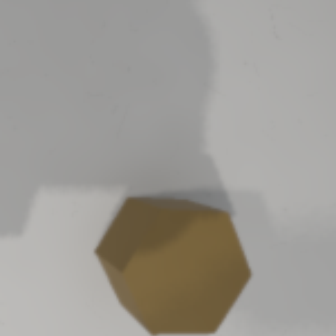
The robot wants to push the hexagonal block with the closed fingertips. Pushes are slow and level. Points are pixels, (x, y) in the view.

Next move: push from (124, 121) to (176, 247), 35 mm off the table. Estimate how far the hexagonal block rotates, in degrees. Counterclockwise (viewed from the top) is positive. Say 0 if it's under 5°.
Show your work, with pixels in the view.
In the view, it goes mostly down.
The center of mass is at (170, 262). Projected to the push's height, it's at (182, 269).
The push's line passes through the center of mass.
Pushing down, through the center of mass, slides it with almost no turn.
Answer: 0
